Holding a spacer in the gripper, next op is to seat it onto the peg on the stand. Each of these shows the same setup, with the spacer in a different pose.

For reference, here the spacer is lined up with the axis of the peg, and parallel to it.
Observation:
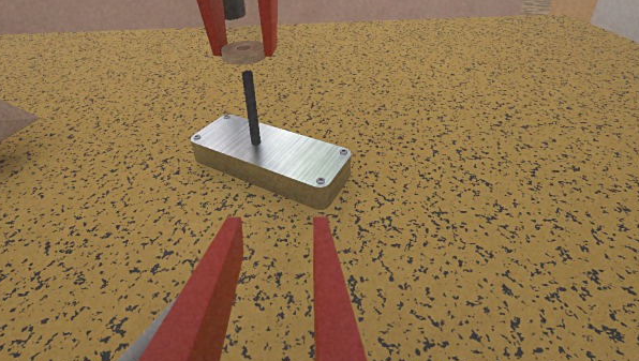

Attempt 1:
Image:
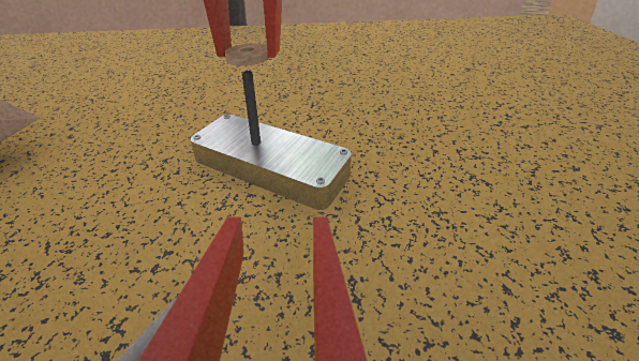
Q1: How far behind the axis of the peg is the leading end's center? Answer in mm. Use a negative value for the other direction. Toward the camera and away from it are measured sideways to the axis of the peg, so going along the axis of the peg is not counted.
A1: 1.6
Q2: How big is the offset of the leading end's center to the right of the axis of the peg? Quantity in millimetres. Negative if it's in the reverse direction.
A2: 2.0

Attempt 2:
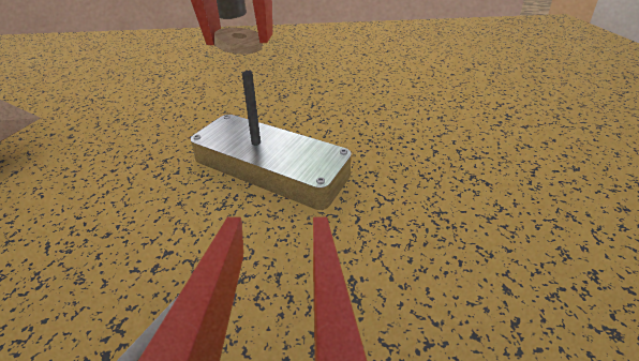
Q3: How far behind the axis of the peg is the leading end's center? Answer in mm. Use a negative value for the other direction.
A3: -7.8
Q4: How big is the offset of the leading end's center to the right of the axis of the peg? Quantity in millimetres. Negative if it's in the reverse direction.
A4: -2.8

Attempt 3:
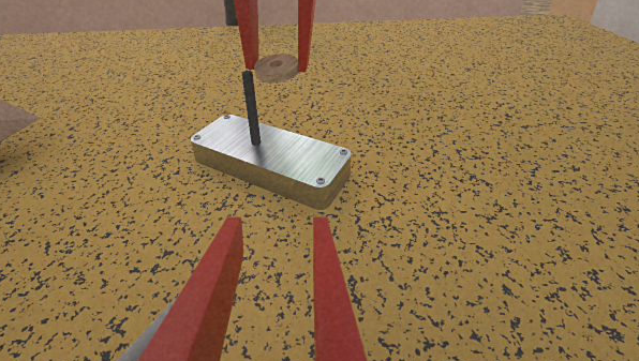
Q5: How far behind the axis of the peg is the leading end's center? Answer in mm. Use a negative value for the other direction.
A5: -8.3
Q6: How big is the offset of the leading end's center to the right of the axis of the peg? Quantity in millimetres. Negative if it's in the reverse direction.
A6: 19.0
